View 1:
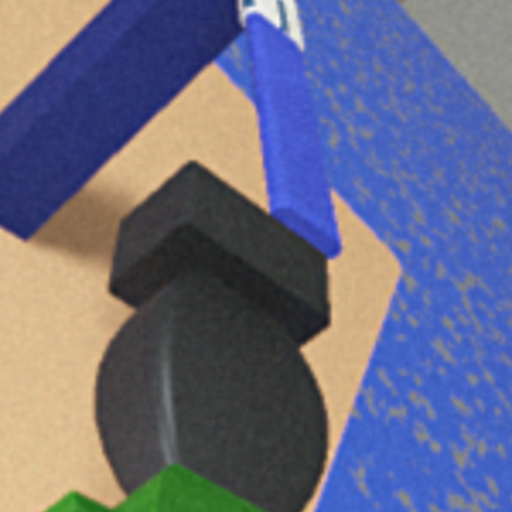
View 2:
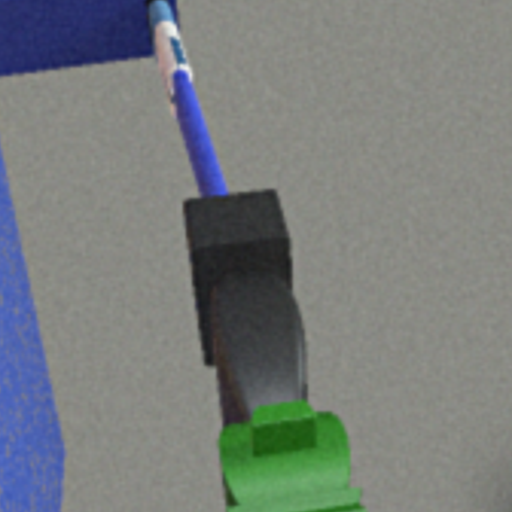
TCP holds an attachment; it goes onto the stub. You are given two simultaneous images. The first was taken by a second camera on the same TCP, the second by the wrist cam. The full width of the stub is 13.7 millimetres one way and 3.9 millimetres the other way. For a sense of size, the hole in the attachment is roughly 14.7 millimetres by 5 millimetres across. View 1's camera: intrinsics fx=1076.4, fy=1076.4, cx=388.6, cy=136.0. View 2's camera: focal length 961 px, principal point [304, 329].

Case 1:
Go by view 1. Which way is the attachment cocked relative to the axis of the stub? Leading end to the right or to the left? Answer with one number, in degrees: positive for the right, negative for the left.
5

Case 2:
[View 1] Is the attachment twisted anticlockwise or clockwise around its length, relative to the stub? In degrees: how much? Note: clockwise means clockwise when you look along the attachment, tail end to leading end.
0°

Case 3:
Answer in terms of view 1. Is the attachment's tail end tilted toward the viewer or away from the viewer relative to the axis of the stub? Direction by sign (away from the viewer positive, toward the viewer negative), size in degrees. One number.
1

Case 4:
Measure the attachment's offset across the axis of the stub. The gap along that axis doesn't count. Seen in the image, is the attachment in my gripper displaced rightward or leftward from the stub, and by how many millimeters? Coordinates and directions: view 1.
Leftward, 11.4 mm

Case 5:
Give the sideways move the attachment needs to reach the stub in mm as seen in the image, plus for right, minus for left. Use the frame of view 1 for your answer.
+11.4 mm

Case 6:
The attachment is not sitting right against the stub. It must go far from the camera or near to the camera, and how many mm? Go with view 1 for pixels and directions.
Far from the camera, by 9.8 mm.

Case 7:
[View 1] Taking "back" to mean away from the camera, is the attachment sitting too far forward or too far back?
too far forward
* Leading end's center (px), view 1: [225, 240]
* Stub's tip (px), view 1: [306, 233]
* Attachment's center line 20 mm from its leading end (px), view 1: [219, 349]
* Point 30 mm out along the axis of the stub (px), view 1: [332, 381]
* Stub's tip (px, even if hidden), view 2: [238, 274]
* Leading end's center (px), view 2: [235, 254]
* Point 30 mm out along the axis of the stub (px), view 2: [276, 394]
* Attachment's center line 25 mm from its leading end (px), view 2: [256, 359]
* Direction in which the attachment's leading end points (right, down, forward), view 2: [-0.18, -0.67, 0.72]
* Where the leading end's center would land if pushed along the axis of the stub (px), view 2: [221, 213]
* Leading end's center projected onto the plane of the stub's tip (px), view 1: [222, 191]

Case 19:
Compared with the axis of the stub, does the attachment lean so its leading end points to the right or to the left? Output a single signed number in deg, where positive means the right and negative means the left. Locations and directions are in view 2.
4

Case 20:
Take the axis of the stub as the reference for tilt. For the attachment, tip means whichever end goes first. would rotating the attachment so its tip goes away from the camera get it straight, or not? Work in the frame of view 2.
no

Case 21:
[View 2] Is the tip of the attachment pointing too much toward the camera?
No
